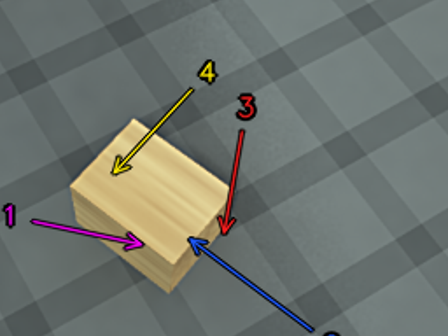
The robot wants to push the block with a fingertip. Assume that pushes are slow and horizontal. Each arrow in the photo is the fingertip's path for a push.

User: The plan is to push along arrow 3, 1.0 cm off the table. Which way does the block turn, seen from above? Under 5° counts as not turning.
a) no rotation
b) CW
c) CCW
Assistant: b
